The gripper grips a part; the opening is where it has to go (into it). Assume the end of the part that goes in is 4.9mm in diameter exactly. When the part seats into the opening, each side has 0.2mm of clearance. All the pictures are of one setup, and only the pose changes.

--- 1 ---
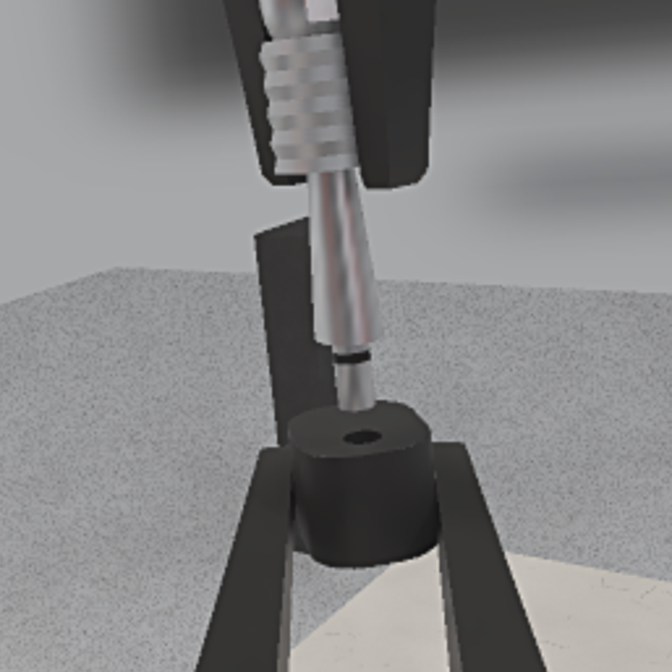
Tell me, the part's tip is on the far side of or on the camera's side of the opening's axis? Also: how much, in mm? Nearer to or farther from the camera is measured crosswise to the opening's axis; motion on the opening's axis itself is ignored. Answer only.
Camera's side, 2 mm
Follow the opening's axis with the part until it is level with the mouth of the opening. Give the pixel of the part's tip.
(360, 441)
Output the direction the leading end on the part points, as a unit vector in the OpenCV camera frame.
[0.11, 0.96, 0.27]
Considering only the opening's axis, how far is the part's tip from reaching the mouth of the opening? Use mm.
5 mm

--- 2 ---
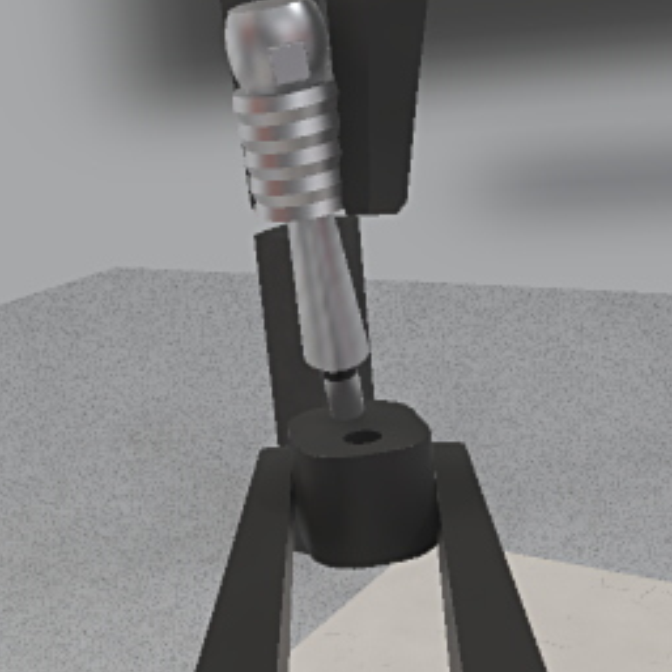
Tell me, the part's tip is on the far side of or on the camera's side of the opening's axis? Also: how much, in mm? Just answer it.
Far side, 9 mm
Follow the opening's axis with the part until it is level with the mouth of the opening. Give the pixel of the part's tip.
(348, 416)
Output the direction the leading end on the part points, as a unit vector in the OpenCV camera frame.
[0.17, 0.88, 0.44]
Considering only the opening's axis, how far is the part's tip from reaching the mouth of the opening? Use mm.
1 mm

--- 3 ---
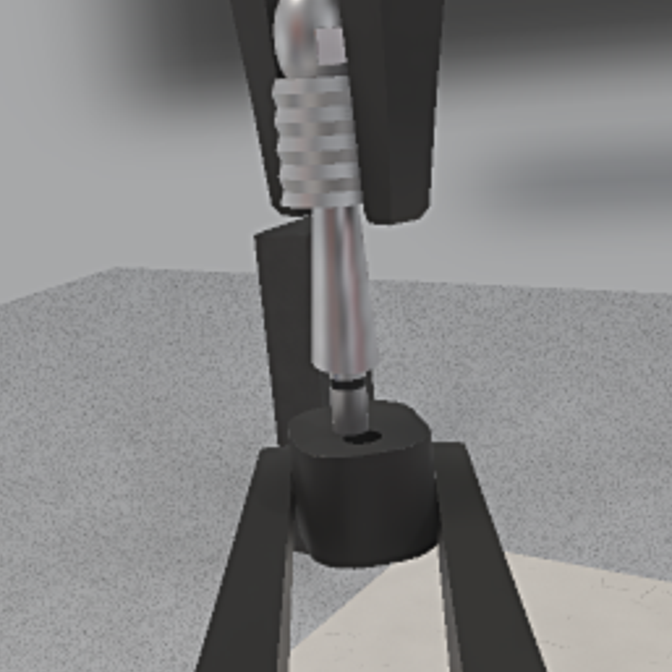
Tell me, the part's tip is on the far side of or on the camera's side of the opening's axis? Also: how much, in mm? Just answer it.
Far side, 3 mm
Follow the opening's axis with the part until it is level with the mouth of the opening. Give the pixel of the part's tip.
(351, 431)
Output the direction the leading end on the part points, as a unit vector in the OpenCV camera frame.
[0.07, 0.96, 0.28]
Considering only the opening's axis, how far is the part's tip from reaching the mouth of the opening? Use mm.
0 mm

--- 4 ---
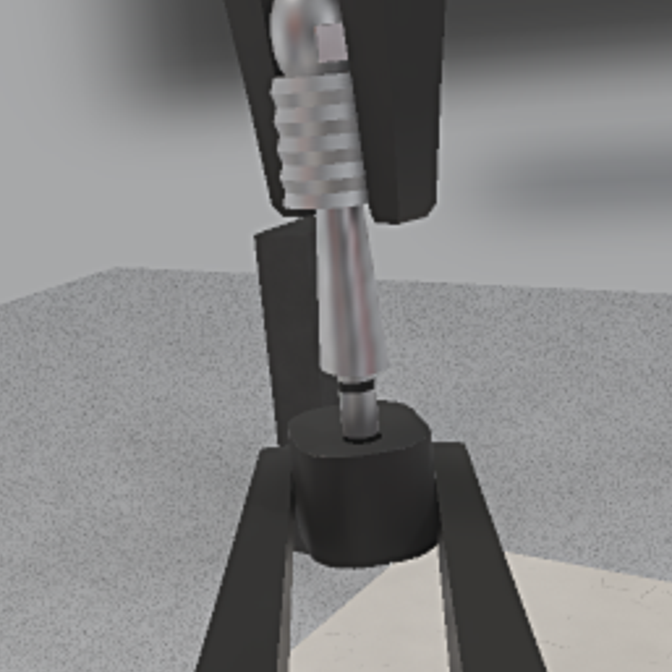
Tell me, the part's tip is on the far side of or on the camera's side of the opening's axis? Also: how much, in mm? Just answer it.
0 mm
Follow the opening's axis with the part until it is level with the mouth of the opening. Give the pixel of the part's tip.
(361, 437)
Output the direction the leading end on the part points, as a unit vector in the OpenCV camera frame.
[0.10, 0.95, 0.30]
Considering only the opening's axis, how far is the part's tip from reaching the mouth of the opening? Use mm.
1 mm

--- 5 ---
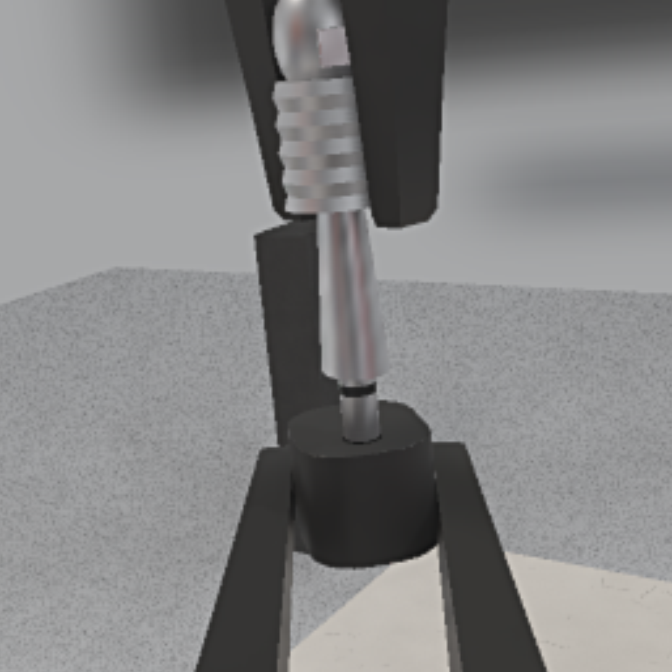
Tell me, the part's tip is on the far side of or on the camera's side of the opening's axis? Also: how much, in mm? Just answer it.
0 mm
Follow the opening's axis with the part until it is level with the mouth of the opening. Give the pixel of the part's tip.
(362, 437)
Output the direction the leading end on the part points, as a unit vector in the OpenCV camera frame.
[0.10, 0.95, 0.30]
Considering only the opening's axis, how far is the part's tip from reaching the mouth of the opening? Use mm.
0 mm

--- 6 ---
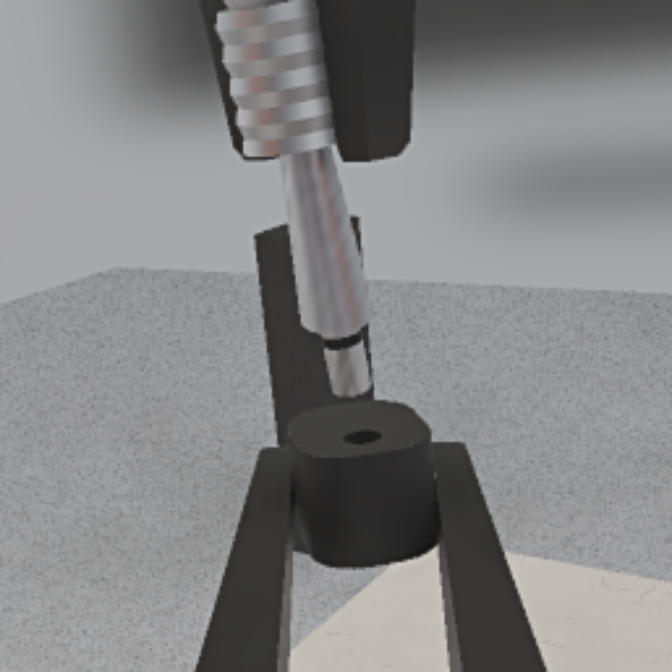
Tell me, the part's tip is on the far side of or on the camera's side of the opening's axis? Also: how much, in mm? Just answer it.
Camera's side, 9 mm
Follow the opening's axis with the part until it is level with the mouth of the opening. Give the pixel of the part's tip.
(358, 460)
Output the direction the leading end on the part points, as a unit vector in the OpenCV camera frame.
[0.19, 0.91, 0.37]
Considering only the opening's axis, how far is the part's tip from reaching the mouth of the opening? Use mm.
10 mm

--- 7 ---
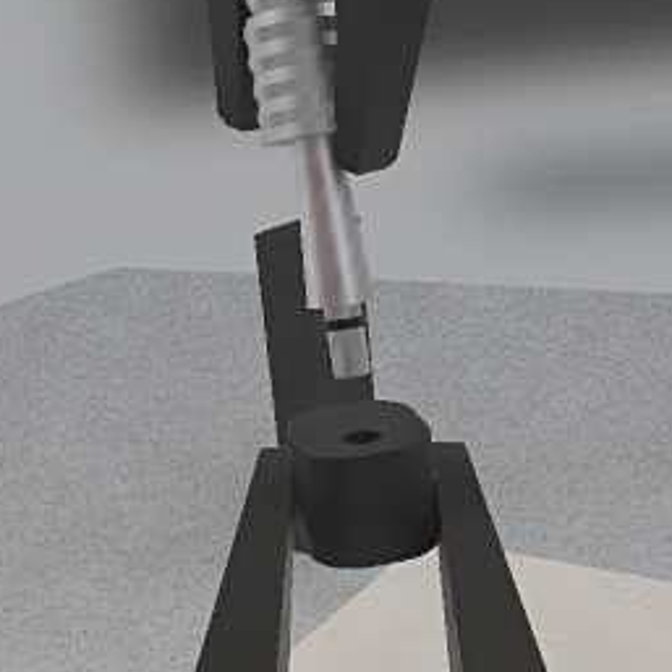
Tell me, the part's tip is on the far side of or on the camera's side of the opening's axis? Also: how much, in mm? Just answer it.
Far side, 1 mm
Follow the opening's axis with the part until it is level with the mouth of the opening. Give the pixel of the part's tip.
(358, 435)
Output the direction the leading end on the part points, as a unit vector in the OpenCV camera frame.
[0.16, 0.98, 0.14]
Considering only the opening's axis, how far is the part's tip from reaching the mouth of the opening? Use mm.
9 mm

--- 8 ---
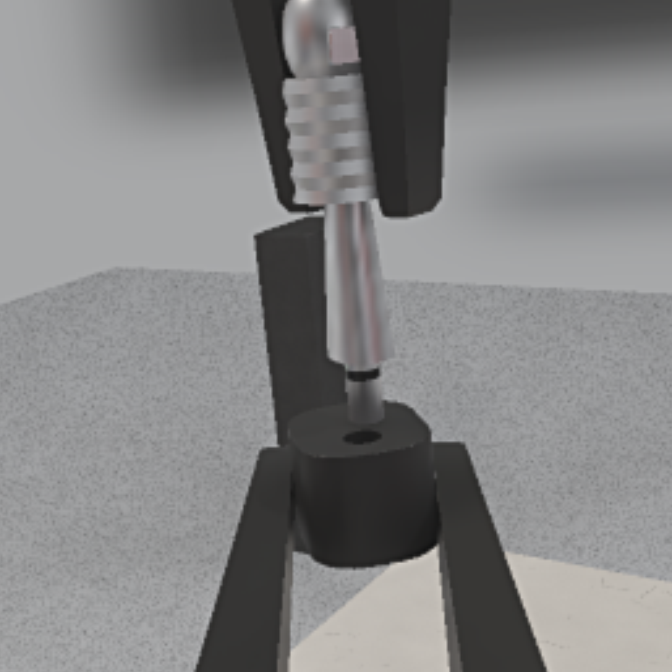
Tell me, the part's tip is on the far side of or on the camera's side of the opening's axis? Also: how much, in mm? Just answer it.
Far side, 7 mm
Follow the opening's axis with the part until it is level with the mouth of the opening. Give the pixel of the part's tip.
(367, 420)
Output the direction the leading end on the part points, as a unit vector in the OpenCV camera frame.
[0.10, 0.95, 0.30]
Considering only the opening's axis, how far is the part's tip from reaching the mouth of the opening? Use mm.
0 mm
